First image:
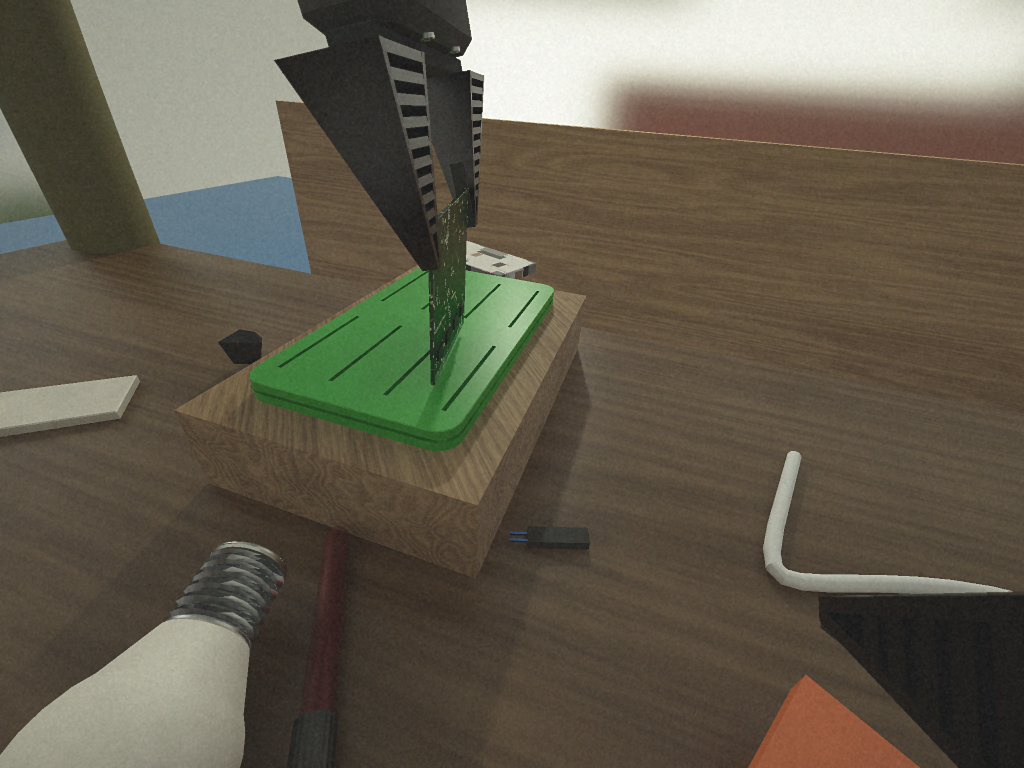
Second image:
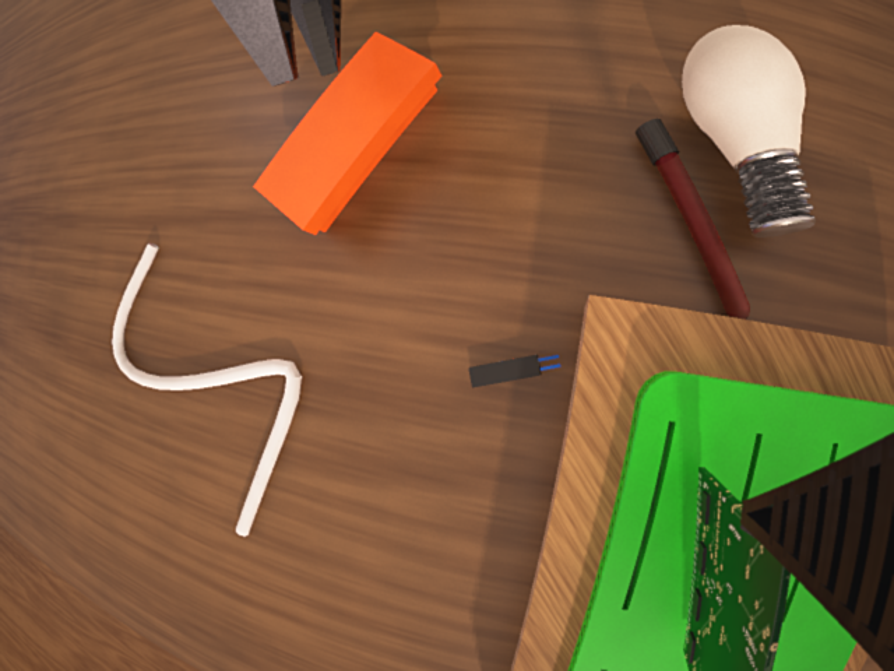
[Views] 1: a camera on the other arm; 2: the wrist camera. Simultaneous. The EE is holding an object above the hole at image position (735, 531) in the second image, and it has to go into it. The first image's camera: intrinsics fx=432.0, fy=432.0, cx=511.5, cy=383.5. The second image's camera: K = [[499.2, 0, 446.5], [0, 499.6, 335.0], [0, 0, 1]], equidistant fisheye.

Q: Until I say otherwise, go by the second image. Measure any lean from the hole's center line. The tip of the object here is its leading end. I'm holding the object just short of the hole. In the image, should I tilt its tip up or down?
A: Up
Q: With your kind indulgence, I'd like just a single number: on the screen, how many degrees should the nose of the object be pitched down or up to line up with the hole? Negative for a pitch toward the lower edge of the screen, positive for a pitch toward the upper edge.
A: +1.9°
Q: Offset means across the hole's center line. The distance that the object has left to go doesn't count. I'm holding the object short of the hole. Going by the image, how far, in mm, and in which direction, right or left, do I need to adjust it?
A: 12.4 mm, right
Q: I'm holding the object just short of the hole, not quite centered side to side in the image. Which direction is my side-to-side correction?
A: Rightward.
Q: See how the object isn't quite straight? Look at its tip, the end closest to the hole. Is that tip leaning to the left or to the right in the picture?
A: Right
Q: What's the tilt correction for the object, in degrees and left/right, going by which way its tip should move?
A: 2.4° left
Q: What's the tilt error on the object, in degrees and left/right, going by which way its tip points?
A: 2.4° right
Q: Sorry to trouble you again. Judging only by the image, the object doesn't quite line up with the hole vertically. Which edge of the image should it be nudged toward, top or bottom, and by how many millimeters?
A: Top, 8.3 mm
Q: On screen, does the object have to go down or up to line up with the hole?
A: Up
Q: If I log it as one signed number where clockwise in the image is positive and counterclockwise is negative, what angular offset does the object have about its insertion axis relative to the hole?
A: -11.5°
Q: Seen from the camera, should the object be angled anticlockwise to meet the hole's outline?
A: No
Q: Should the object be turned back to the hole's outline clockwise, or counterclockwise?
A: clockwise
